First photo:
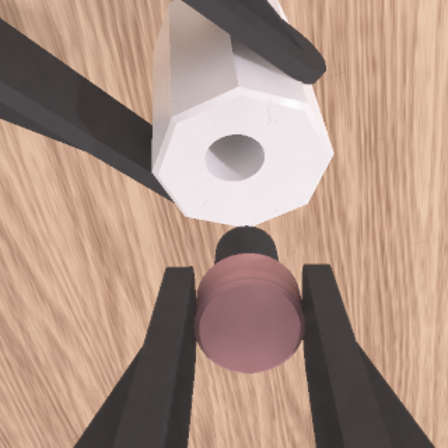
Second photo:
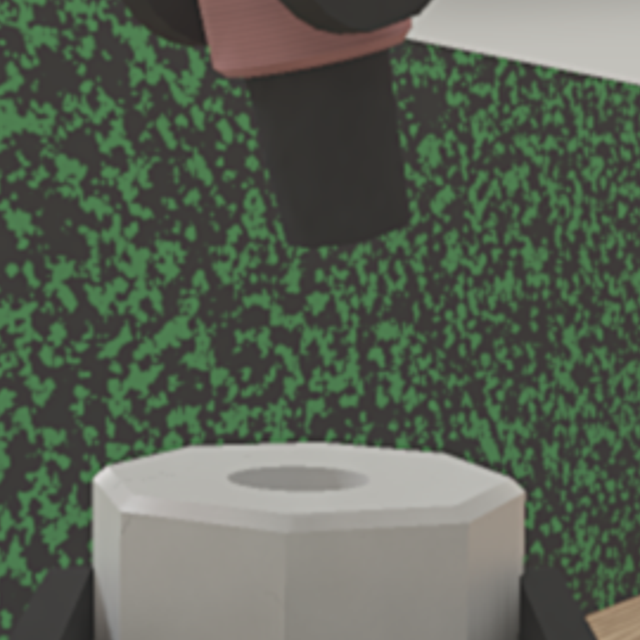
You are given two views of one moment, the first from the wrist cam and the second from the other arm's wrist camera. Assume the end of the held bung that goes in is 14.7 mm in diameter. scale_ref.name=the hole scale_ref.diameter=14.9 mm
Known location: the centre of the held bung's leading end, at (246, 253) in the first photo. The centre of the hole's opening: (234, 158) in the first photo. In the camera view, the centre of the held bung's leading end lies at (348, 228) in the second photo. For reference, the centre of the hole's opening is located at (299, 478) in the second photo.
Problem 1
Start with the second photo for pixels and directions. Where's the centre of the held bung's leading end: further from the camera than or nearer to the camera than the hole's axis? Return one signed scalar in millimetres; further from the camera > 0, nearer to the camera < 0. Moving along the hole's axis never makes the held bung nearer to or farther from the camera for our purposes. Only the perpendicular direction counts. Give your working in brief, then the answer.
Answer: The second photo: tip at (348, 228), hole at (299, 478)
The first photo: tip at (246, 253), hole at (234, 158)
Let g be the gap along the axis, d the offset away from the second photo's camera, and s the offset to the right in the second photo
s ≈ 4.7 mm
In the second photo it looks 26.3 mm out along the axis: 0.98 g + 0.17 d = 26.3
In the first photo it looks -0.5 mm across the axis (right is positive): 0.71 d - 0.7 s = -0.5
Solving: g = 26.2 mm, d = 3.9 mm
So: 3.9
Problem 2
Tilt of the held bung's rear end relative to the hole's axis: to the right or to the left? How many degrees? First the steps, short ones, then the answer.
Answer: Tip at (348, 228)
20 mm back along its center line: (311, 39)
If it were straight, that would be at (351, 38)
The difference has a component of 39.8 px to the left
At about 9.69 px/mm, that's 39.8 / 9.69 = 4.1 mm
Its rear end leans asin(4.1 / 20) = 12° that way, so its tip points to the right
So: Left, 12 degrees
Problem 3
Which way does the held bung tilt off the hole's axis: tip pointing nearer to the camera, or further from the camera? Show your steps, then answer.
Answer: If it were straight, the held bung would be seen about 92° from end-on
It's seen about 77° from end-on
Its rear end leans 92 - 77 = 15° nearer to the camera, so its tip points further from the camera
So: Further
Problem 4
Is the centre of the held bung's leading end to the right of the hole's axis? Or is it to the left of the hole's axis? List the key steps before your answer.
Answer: Tip at (348, 228), hole at (299, 478)
Gap along the axis ≈ 26.0 mm
Pushed straight in, it lands at (344, 472)
Its miss has a component of 44.9 px to the right
Scale that way ≈ 9.52 px/mm
Offset = 44.9 / 9.52 = 4.7 mm
So: Right
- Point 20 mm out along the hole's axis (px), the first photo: (242, 214)
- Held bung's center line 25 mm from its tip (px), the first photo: (249, 316)
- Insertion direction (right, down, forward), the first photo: [-0.10, -0.58, 0.81]
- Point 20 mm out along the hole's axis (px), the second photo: (301, 284)
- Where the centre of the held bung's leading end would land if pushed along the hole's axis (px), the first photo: (235, 177)
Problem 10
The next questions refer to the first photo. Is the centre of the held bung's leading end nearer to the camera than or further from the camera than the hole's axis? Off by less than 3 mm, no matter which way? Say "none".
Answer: Further
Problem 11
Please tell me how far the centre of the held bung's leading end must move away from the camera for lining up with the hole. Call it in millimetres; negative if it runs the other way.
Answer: -6.2
